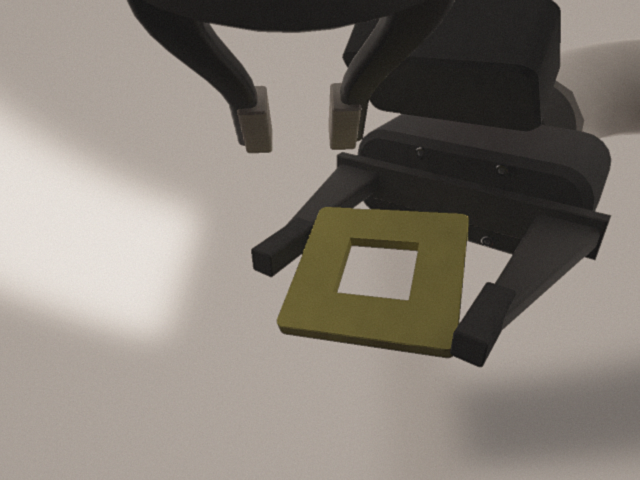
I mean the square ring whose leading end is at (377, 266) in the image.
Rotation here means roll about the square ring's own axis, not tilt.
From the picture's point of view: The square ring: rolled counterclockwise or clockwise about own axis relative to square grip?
Counterclockwise
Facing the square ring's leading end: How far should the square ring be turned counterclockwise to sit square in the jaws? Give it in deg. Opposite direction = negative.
-18
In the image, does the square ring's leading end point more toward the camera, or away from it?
Toward
